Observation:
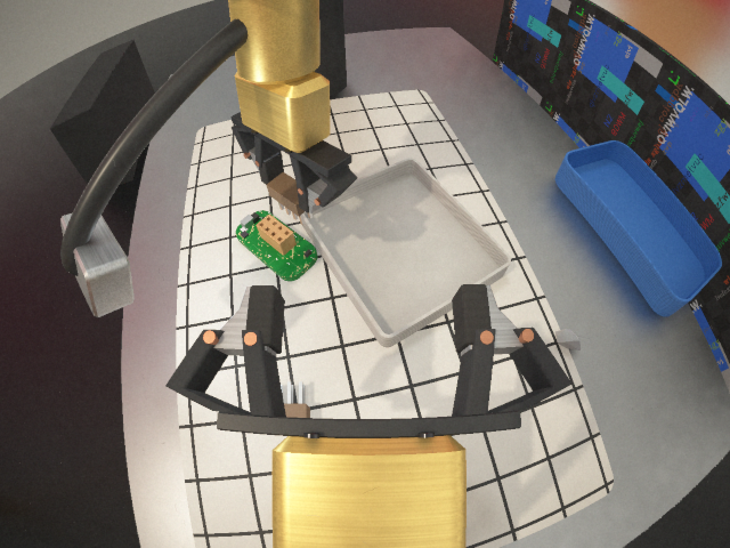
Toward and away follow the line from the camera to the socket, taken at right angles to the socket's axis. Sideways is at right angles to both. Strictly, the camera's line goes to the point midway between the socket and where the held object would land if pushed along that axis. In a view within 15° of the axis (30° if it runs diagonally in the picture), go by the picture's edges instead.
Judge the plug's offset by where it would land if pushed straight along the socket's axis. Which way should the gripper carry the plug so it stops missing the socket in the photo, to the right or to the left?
It should carry it to the left.
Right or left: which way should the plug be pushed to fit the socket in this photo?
It should be pushed to the left.
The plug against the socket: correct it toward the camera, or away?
away
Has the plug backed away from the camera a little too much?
No
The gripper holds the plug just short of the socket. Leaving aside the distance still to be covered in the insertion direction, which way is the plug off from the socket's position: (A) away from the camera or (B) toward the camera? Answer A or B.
B
